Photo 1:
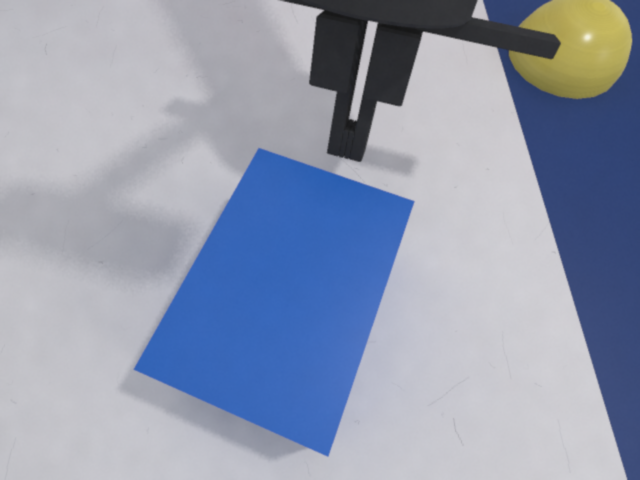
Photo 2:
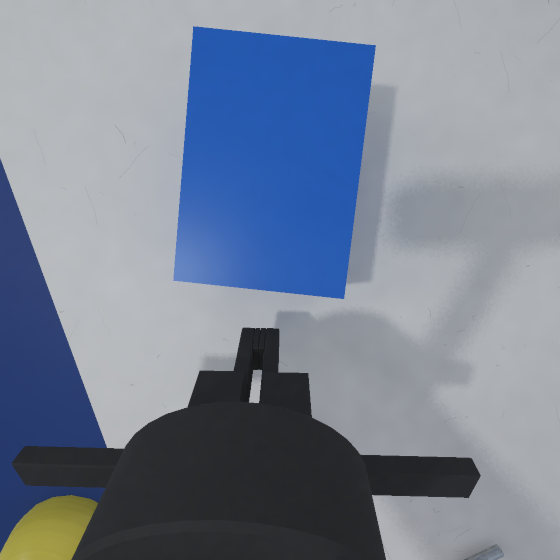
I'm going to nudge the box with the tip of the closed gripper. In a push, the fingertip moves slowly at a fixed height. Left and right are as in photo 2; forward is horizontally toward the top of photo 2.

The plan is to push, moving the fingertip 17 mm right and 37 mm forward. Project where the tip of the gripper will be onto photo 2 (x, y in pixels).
(297, 258)

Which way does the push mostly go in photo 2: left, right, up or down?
up

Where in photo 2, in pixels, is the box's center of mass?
(273, 182)

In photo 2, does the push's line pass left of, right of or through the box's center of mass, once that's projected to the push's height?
Right of it

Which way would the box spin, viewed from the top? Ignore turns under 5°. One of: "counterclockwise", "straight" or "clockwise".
counterclockwise
